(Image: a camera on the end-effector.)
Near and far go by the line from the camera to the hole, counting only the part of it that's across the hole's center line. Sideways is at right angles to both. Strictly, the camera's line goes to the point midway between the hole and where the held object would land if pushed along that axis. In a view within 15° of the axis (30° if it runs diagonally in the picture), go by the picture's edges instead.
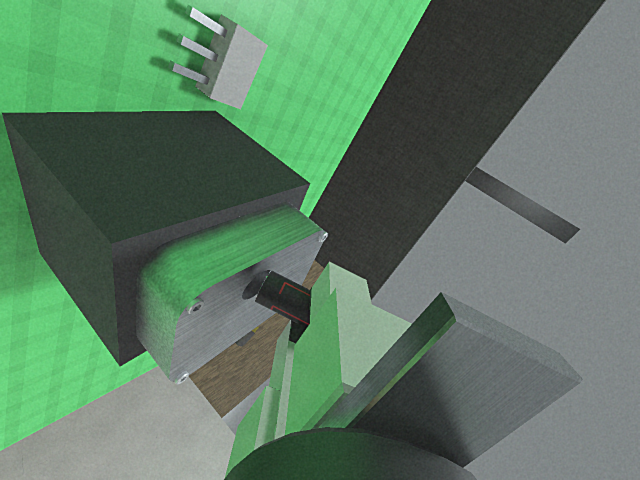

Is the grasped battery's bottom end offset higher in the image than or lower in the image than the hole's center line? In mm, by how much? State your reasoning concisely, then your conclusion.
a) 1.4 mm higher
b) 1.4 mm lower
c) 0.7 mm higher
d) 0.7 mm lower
Tip at (262, 285), hole at (257, 284)
Gap along the axis ≈ 2.8 mm
Pushed straight in, it lands at (258, 281)
Its miss has a component of 3.4 px toward the top of the picture
Scale that way ≈ 2.48 px/mm
Offset = 3.4 / 2.48 = 1.4 mm
Final answer: a

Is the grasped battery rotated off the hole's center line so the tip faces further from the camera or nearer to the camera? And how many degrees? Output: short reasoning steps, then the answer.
If it were straight, the grasped battery would be seen about 70° from end-on
It's seen about 87° from end-on
Its rear end leans 87 - 70 = 17° further from the camera, so its tip points nearer to the camera
Final answer: Nearer, 17°

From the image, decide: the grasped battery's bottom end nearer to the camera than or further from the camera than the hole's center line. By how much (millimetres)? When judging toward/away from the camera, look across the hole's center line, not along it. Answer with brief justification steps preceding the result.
Tip at (262, 285), hole at (257, 284)
Gap along the axis ≈ 2.8 mm
Pushed straight in, it lands at (258, 281)
Its miss has a component of 2.1 px nearer to the camera
Scale that way ≈ 0.87 px/mm
Offset = 2.1 / 0.87 = 2.4 mm
Final answer: Nearer, 2.4 mm

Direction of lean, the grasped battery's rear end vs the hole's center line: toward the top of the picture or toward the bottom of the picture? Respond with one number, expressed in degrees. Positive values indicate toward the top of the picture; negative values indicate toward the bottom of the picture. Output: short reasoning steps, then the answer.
Tip at (262, 285)
10 mm back along its center line: (284, 296)
If it were straight, that would be at (279, 302)
The difference has a component of 7.4 px toward the top of the picture
At about 2.54 px/mm, that's 7.4 / 2.54 = 2.9 mm
Its rear end leans asin(2.9 / 10) = 17° that way, so its tip points toward the bottom of the picture
Final answer: 17
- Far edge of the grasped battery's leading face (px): (262, 287)
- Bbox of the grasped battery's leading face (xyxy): [254, 269, 271, 301]
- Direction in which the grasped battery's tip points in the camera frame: [-0.89, -0.46, -0.03]
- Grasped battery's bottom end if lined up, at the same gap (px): (261, 289)
